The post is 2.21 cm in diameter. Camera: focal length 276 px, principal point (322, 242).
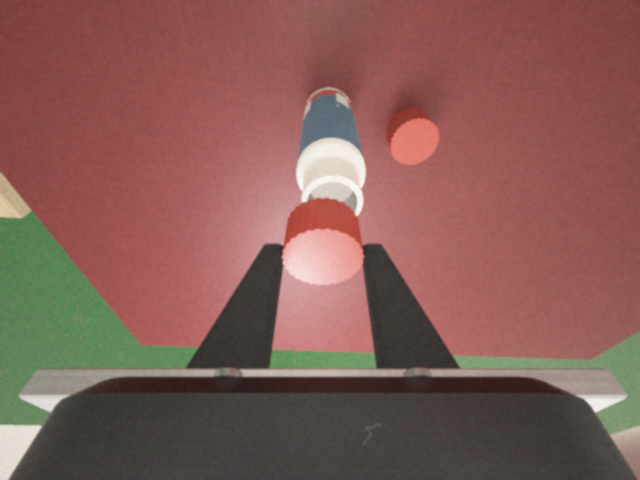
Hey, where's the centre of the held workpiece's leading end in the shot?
(322, 227)
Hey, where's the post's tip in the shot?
(332, 203)
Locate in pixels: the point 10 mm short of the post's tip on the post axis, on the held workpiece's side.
(332, 221)
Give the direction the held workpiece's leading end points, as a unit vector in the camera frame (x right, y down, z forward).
[0.00, -0.69, 0.73]
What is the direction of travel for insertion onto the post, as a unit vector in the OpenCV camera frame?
[0.00, -0.69, 0.73]
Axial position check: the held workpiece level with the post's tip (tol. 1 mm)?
Yes
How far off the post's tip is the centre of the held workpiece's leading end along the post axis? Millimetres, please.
0.1 mm
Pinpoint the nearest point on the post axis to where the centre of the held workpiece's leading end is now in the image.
(332, 204)
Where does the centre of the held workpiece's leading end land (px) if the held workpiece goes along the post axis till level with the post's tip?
(322, 227)
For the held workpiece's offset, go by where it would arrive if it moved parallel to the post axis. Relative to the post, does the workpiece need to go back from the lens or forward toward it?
Forward toward the lens, 10.8 mm.
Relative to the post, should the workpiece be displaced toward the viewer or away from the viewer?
Toward the viewer
